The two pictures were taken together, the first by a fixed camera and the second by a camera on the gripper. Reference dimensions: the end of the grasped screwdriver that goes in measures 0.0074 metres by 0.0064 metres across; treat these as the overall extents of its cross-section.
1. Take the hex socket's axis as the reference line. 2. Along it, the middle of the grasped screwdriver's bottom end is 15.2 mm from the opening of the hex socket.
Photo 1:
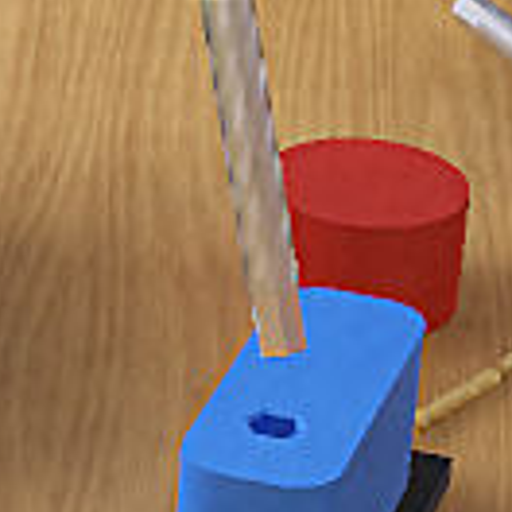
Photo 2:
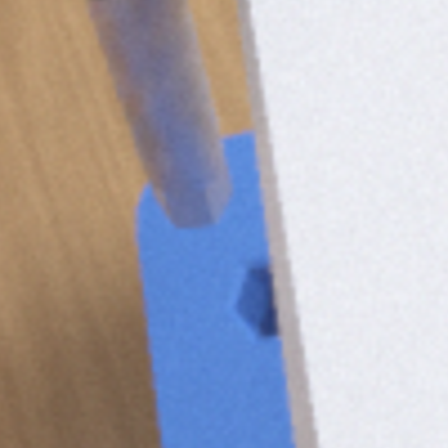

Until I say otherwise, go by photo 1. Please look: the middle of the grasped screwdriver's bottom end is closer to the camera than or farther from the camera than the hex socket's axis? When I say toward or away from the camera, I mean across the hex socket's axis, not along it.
closer
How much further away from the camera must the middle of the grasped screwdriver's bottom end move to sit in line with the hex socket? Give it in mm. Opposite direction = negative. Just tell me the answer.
6
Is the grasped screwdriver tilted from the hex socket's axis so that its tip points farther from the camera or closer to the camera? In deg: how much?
closer, 3°
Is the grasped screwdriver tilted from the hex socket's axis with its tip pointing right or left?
right
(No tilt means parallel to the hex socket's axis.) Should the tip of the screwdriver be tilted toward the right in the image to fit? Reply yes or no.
no
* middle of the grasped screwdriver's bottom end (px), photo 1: (283, 349)
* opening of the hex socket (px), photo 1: (275, 423)
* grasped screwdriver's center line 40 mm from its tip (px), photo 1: (239, 80)
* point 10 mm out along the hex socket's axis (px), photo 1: (280, 362)
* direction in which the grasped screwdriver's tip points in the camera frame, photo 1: [0.15, 0.82, 0.55]
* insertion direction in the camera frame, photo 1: [-0.07, 0.79, 0.60]
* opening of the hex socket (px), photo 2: (270, 298)
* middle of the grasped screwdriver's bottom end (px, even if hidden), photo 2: (194, 196)
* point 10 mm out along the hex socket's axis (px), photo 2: (238, 269)
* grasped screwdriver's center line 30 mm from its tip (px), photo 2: (154, 58)
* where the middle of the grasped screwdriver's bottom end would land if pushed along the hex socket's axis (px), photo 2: (244, 243)
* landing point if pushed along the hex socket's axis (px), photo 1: (275, 444)
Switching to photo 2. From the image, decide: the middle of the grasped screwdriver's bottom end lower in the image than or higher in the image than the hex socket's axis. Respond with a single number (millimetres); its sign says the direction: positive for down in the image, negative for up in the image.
-6
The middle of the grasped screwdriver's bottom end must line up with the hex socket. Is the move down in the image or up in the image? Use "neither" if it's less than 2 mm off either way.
down
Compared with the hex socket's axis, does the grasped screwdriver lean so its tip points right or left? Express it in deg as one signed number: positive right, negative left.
-13
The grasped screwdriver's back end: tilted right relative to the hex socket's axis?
yes
